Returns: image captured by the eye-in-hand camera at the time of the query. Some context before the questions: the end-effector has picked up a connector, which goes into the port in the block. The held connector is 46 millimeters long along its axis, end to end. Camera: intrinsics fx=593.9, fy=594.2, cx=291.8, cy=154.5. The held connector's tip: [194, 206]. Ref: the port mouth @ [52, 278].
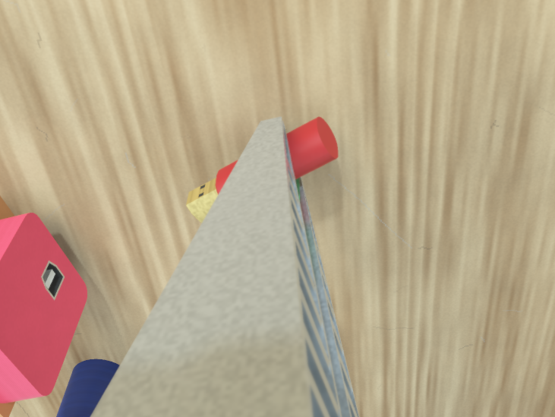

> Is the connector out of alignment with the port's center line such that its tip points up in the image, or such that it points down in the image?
down
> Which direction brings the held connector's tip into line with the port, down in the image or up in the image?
down
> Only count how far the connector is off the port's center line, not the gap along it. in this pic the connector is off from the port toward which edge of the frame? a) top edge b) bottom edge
a
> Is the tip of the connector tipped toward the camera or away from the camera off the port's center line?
away
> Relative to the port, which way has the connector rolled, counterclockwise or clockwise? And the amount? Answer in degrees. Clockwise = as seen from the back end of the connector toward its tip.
counterclockwise, 3°
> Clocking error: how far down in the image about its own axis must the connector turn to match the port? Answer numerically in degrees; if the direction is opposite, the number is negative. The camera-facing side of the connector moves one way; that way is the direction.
-3
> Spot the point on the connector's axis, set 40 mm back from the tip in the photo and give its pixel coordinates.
[308, 147]
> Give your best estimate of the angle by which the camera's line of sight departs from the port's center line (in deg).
57°
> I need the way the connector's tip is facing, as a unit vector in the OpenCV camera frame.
[-0.83, 0.43, 0.35]
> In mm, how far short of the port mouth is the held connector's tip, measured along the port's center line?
50 mm
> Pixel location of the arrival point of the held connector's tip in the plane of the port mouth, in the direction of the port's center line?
[45, 240]
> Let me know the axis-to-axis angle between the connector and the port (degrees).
17°
